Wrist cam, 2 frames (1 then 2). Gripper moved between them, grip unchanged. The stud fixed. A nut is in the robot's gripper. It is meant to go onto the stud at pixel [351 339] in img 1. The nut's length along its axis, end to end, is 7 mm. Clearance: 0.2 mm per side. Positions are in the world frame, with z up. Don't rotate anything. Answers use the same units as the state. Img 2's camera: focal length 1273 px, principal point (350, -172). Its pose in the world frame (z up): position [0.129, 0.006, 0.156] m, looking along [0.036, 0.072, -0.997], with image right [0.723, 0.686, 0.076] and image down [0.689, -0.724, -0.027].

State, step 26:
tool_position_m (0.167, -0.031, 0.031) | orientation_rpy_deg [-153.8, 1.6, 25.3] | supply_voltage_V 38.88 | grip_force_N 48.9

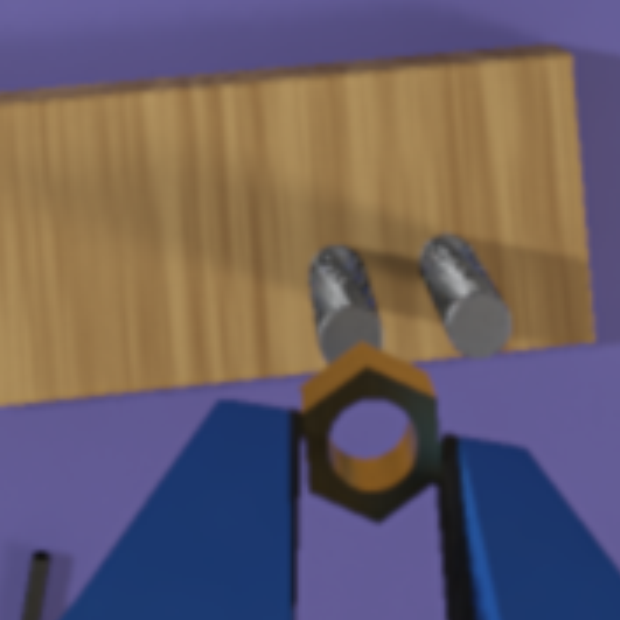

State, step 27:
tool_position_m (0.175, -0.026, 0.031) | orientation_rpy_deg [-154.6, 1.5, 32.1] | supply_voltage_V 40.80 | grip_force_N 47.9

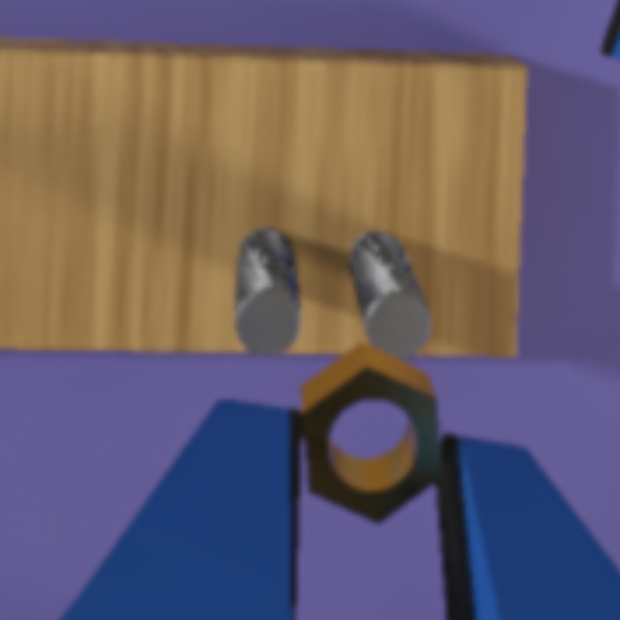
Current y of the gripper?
-0.026

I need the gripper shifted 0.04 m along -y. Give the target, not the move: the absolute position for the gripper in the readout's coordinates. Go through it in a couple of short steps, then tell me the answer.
Now at (0.175, -0.026, 0.031)
Move by (0.000, -0.040, 0.000)
x: 0.175 + 0.000 = 0.175
y: -0.026 - 0.040 = -0.066
z: 0.031 + 0.000 = 0.031
=> (0.175, -0.066, 0.031)
